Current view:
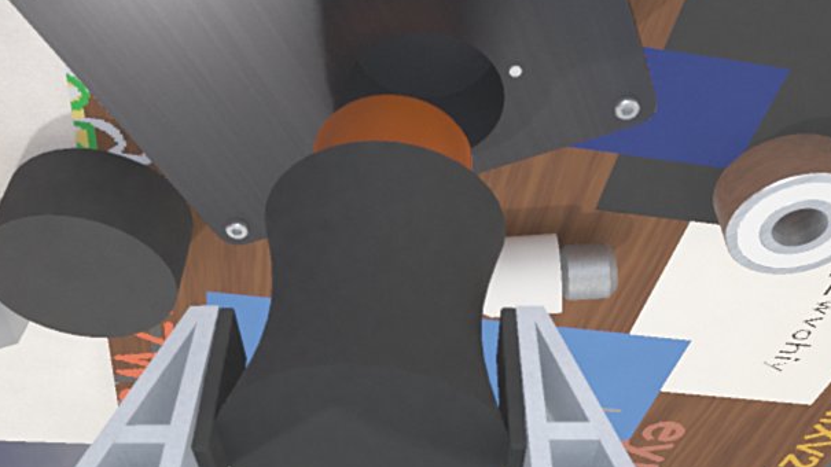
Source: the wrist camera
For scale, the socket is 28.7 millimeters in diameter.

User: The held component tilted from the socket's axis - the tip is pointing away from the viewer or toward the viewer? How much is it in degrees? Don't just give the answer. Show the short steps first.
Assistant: If it were straight, the held component would be seen about 42° from end-on
It's seen about 42° from end-on
Its tail end leans 42 - 42 = 0°
So: 0 degrees

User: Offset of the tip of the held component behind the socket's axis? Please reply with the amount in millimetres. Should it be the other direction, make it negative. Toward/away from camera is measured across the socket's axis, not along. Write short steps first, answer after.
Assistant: Tip at [393, 154], socket at [424, 100]
Gap along the axis ≈ 8.2 mm
Pushed straight in, it lands at [394, 124]
Its miss has a component of 24.7 px away from the viewer
Scale that way ≈ 4.34 px/mm
Offset = 24.7 / 4.34 = 5.7 mm
So: 5.7

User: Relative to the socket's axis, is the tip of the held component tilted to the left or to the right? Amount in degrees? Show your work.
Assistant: Tip at [393, 154]
50 mm back along its center line: [369, 394]
If it were straight, that would be at [383, 395]
The difference has a component of 14.6 px to the left
At about 7.24 px/mm, that's 14.6 / 7.24 = 2.0 mm
Its tail end leans asin(2.0 / 50) = 2° that way, so its tip points to the right
So: 2 degrees right
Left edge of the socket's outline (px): [343, 97]
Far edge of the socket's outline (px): [422, 160]
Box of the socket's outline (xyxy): [344, 32, 504, 160]
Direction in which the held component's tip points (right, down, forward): [0.01, -0.73, 0.68]
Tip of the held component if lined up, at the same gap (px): [424, 130]
